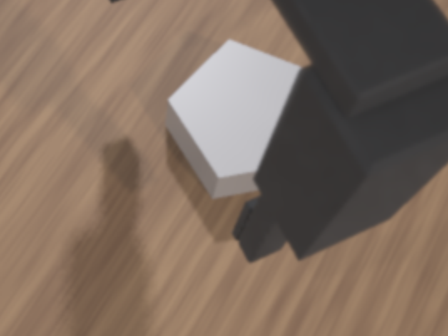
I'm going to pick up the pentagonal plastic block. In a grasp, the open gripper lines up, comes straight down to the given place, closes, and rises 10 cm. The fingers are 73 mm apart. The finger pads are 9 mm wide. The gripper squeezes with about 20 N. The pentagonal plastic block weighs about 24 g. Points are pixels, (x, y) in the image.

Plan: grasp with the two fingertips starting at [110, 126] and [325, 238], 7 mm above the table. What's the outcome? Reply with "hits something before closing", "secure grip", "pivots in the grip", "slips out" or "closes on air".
slips out
